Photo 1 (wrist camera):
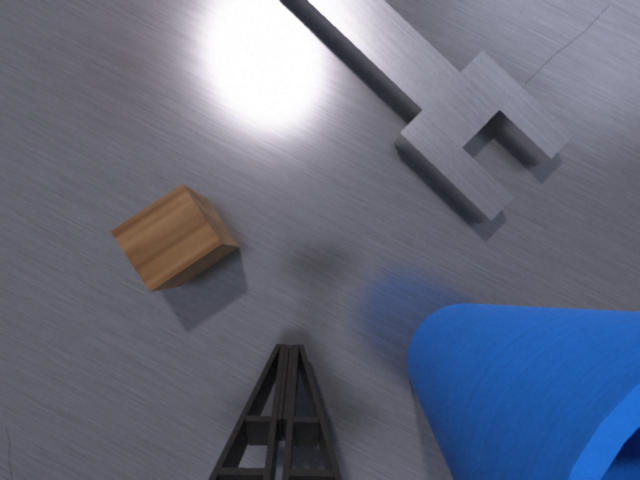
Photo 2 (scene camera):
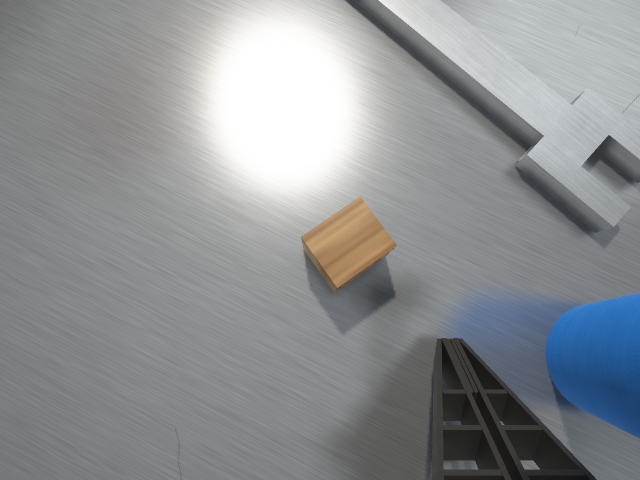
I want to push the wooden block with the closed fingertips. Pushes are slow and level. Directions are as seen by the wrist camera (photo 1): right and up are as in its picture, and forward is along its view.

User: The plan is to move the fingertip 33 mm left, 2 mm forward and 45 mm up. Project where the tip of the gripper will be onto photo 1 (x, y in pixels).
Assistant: (203, 234)

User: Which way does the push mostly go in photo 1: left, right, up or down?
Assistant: up

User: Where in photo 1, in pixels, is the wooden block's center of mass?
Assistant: (181, 239)

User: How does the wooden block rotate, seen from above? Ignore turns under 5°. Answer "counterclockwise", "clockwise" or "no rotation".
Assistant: counterclockwise
